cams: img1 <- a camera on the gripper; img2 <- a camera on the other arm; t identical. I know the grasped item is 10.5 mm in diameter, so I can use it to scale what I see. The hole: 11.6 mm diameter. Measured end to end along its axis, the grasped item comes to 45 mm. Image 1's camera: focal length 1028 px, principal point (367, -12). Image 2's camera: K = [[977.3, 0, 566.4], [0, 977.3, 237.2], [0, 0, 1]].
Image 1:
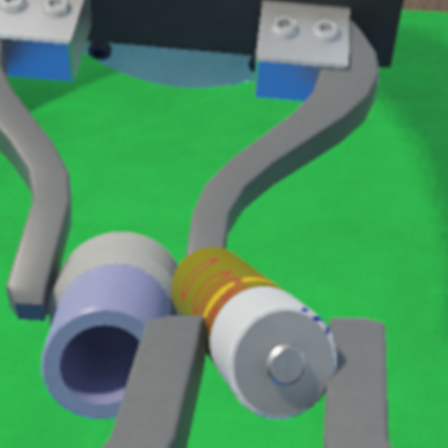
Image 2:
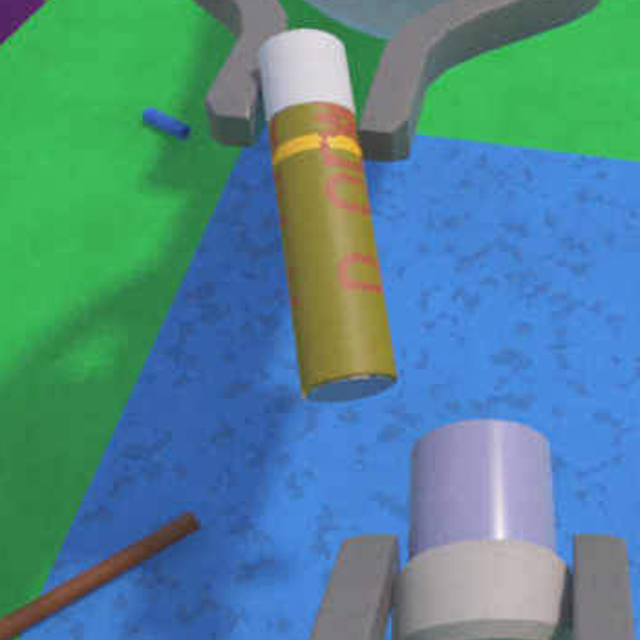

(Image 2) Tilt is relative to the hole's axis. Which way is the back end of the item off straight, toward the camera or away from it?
Toward the camera, by 15.1°.
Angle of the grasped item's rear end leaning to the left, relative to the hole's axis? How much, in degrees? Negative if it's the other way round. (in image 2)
10.5
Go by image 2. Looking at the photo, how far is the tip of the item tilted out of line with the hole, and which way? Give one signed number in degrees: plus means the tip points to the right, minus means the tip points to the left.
10.5°
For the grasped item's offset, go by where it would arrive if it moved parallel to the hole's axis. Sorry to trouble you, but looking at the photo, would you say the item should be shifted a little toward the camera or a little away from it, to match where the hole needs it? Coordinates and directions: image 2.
away
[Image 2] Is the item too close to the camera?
Yes.
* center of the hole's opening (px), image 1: (103, 364)
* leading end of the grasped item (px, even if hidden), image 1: (209, 286)
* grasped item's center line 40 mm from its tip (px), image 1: (274, 352)
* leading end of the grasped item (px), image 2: (350, 390)
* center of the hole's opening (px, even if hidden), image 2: (480, 449)
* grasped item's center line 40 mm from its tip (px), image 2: (305, 78)
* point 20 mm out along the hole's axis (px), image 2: (477, 310)
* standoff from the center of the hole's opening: 2 mm
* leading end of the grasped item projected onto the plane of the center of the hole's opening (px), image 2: (349, 406)
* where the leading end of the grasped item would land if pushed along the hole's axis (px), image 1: (210, 279)
